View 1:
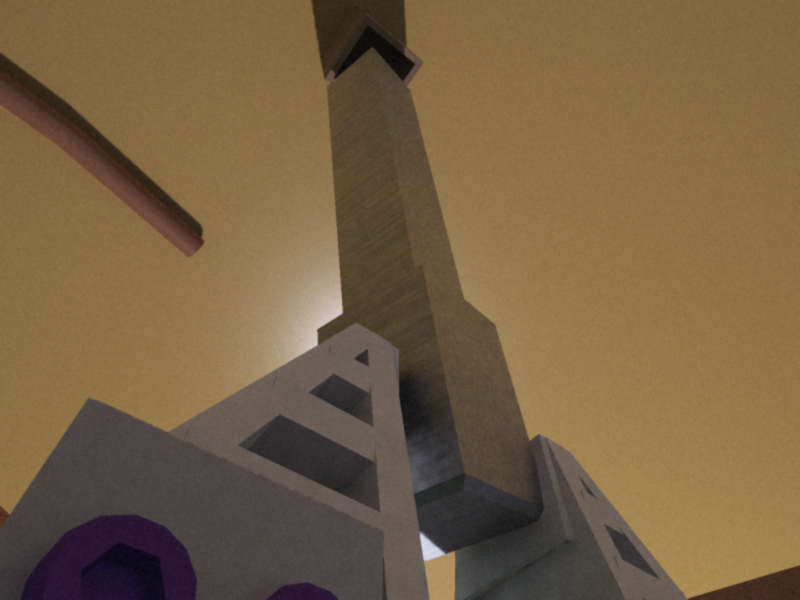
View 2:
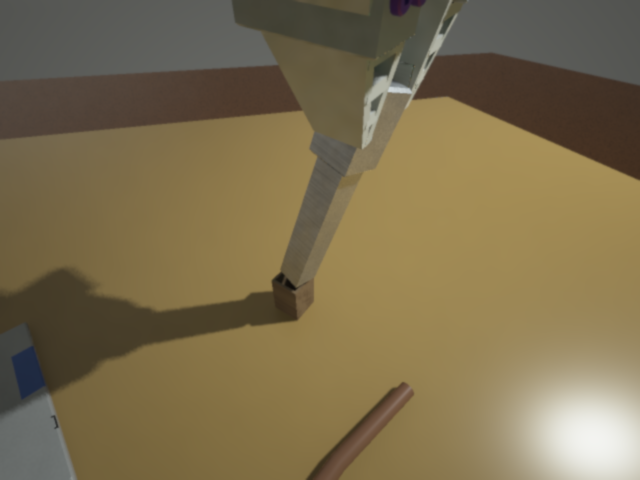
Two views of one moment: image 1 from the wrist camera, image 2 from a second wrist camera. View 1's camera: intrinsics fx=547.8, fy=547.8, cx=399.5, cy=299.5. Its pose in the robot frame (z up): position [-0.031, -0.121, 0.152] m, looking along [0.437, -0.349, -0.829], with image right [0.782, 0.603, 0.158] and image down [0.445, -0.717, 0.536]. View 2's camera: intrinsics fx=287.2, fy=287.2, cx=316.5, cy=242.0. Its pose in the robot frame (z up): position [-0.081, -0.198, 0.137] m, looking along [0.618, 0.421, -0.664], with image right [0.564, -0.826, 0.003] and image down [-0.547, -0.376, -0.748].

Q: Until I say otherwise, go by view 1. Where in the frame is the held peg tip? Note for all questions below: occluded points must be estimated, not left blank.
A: (368, 86)

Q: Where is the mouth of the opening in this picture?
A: (374, 71)

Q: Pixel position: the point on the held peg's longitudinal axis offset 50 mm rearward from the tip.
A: (395, 247)

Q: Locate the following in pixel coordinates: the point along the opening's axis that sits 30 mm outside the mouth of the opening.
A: (394, 103)

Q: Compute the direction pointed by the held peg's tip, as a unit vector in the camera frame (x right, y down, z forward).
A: [-0.12, -0.76, 0.64]

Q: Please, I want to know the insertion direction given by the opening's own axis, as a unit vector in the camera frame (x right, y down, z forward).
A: [-0.16, -0.54, 0.83]

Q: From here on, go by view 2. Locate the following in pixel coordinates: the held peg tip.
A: (297, 274)

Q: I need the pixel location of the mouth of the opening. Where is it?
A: (292, 277)

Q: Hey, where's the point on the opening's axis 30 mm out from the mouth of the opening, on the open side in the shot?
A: (289, 233)

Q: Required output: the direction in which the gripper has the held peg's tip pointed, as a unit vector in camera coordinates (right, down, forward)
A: [-0.30, 0.71, 0.64]

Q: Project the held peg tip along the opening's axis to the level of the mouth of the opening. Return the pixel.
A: (297, 279)

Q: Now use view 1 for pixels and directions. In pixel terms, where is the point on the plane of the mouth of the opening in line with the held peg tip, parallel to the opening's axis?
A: (366, 82)

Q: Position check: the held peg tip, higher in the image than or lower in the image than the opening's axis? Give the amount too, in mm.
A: lower, 2 mm

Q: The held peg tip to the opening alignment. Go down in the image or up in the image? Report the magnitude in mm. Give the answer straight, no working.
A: up, 2 mm

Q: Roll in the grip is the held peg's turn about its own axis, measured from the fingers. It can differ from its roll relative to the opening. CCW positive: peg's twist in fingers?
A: -14.2°

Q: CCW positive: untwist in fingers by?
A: +14.2°

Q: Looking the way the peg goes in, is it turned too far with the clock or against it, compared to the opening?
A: With it

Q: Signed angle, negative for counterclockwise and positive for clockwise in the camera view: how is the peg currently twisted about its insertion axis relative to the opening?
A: 11.6°

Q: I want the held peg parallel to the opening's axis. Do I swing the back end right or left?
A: right

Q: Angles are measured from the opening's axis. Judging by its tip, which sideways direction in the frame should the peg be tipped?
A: Left

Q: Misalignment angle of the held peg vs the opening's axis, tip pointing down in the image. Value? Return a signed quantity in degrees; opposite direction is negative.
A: -17.0

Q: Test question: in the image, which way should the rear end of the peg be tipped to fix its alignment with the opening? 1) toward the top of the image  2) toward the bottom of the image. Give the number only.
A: 1

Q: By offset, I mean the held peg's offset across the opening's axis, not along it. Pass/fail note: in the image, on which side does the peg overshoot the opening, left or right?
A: Left

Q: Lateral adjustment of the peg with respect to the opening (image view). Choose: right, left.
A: Right

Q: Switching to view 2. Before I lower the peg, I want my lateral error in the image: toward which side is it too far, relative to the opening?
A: The right.

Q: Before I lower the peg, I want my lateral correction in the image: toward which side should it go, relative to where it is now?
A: The left.
